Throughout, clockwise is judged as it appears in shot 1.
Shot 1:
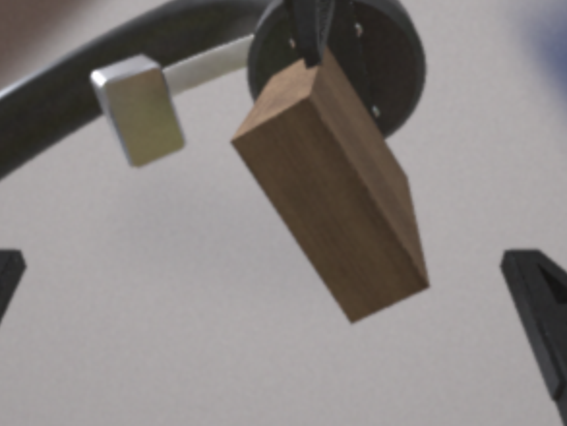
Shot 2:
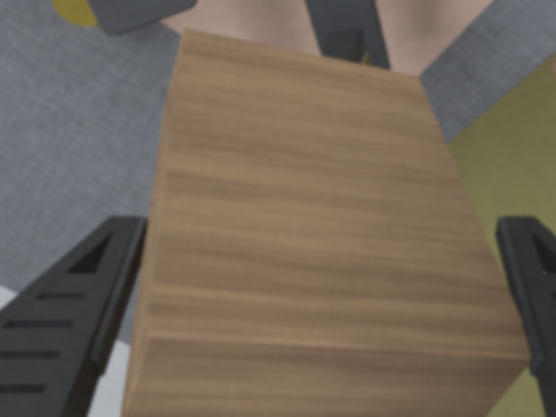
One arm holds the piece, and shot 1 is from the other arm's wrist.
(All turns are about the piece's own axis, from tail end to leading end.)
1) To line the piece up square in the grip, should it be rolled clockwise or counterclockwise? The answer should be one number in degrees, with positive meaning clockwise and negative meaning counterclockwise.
20
